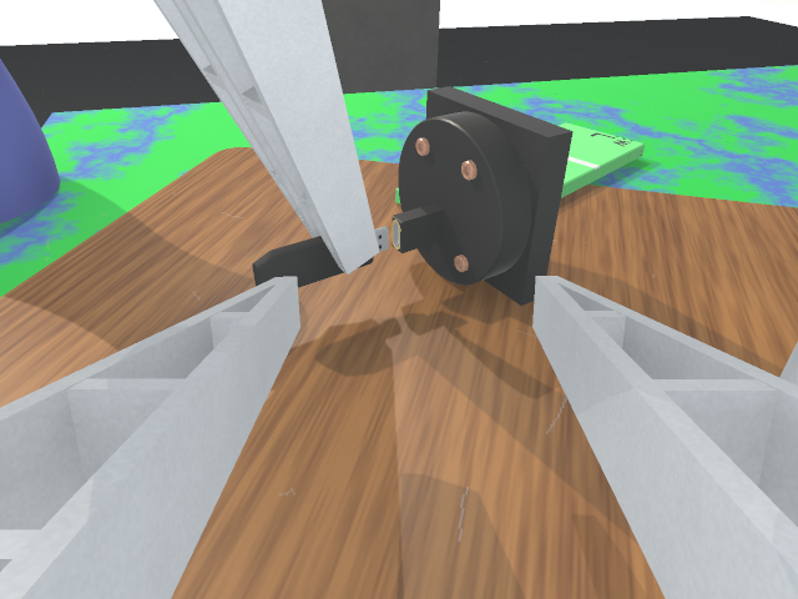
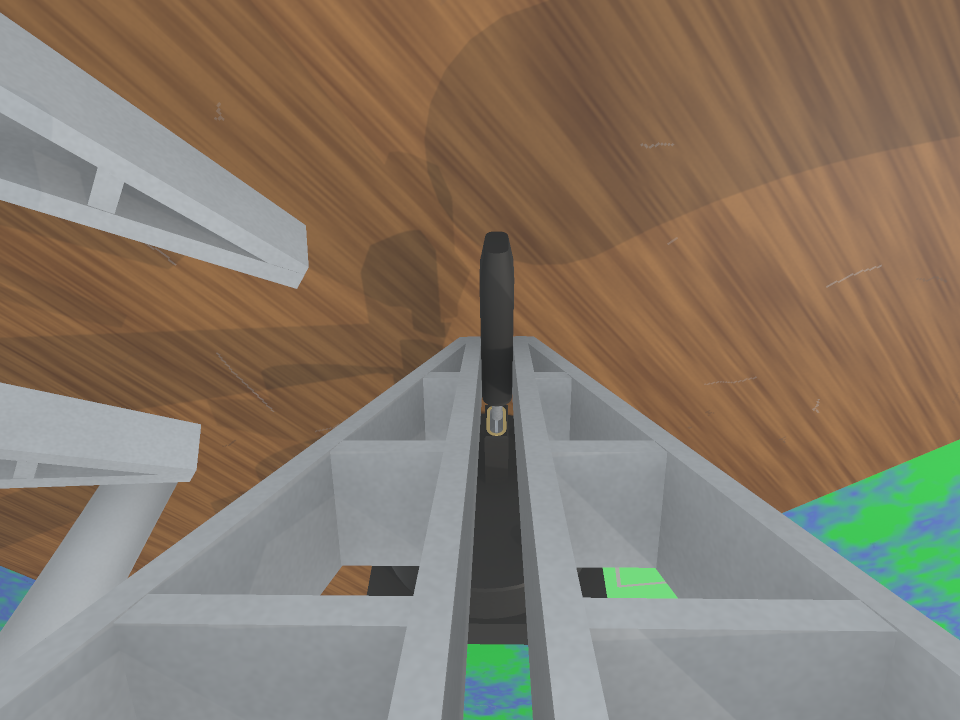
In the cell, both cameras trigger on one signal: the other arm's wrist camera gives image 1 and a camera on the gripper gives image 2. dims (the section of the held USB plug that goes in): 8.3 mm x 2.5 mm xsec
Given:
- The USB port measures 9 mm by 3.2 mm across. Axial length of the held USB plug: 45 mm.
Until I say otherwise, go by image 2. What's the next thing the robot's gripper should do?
It's lined up and straight, so push it straight in.

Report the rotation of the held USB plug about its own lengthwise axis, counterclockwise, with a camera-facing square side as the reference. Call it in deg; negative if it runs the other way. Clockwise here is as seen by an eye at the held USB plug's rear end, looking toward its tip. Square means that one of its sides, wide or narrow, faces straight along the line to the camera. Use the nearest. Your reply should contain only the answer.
0
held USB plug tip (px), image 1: (386, 237)
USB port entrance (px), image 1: (396, 234)
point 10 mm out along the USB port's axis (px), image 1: (370, 242)
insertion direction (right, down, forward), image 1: [0.83, -0.31, 0.46]
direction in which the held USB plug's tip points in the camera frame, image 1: [0.83, -0.31, 0.46]
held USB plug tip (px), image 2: (497, 409)
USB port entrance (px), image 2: (496, 420)
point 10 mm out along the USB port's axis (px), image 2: (496, 389)
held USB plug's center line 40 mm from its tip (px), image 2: (496, 264)
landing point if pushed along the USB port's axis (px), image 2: (497, 419)
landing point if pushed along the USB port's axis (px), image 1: (396, 234)
